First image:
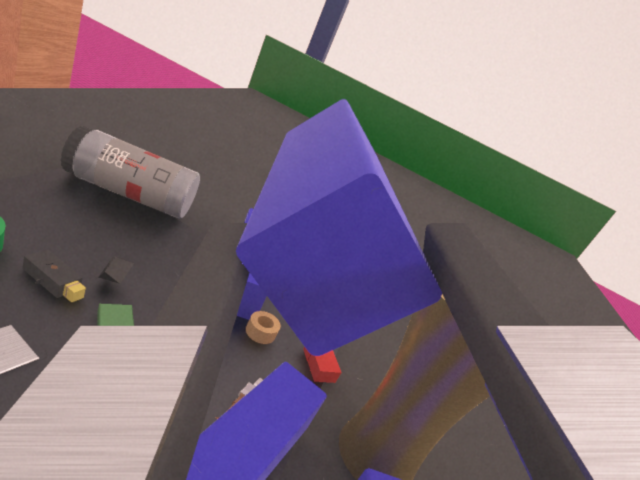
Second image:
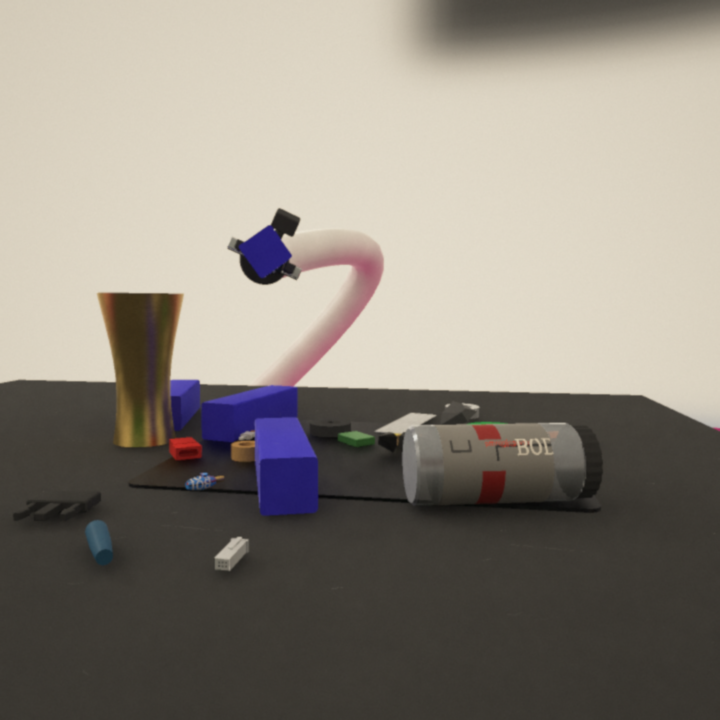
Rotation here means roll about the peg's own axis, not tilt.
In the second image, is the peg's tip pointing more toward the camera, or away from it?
toward

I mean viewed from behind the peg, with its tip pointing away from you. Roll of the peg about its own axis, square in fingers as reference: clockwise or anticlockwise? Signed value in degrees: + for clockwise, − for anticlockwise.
-30

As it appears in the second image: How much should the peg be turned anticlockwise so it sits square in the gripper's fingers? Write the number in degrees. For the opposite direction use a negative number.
30
